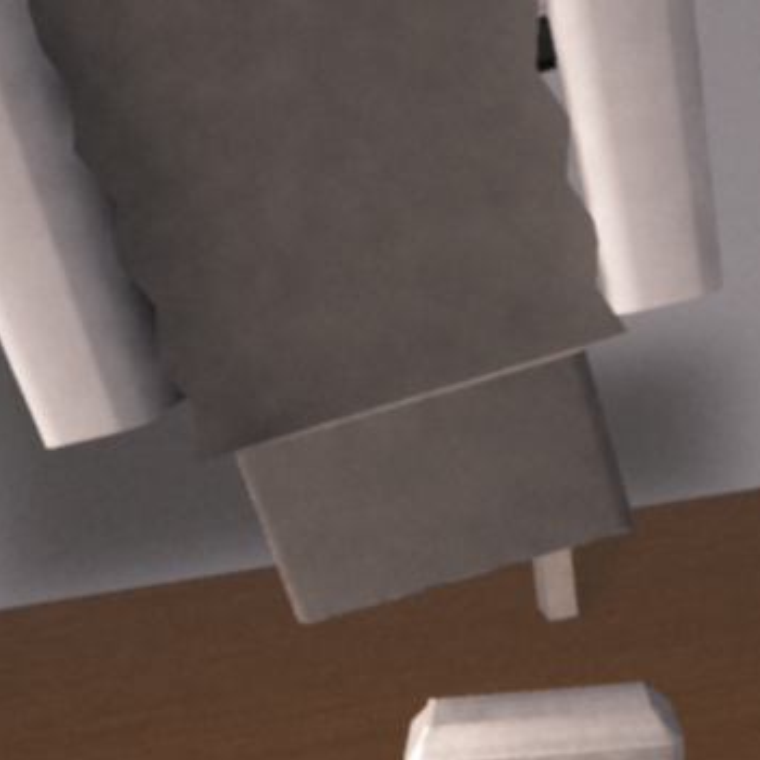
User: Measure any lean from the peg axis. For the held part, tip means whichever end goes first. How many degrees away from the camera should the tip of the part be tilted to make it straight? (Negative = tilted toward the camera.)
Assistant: -4°
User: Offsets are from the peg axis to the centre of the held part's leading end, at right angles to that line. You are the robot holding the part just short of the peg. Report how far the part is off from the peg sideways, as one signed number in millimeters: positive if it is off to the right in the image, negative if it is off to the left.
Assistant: -4.2 mm
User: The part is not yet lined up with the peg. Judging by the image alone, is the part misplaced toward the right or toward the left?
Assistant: Toward the left
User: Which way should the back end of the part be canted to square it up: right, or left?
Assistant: It should be canted right.
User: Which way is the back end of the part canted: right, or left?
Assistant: It's canted left.
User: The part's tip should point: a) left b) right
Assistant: a
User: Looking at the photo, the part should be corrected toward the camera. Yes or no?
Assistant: Yes
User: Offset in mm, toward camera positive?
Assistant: -4.4 mm
